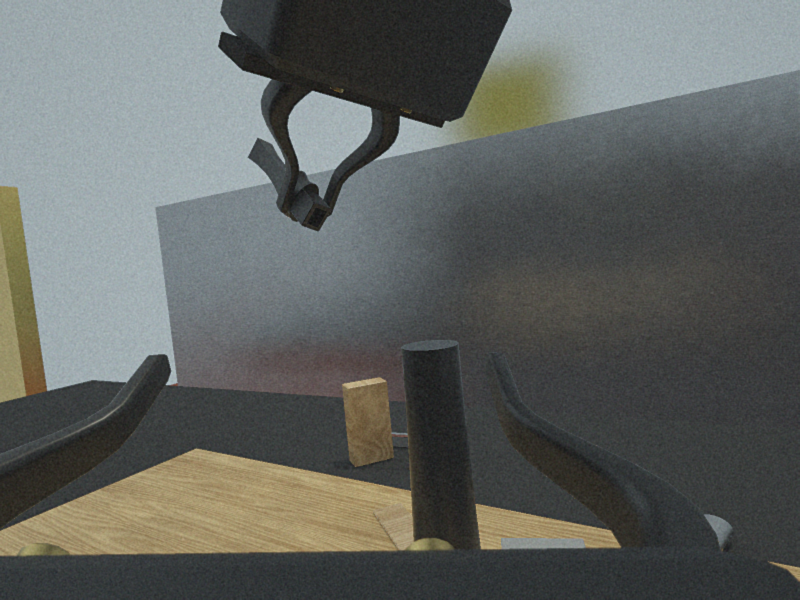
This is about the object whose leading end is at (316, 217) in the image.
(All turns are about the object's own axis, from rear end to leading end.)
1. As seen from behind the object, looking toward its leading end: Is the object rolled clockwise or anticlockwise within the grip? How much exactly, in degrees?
Anticlockwise, 13 degrees
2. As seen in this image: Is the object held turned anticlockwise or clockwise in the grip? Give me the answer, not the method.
Clockwise
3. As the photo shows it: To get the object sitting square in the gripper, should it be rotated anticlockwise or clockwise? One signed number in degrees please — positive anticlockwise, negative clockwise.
13
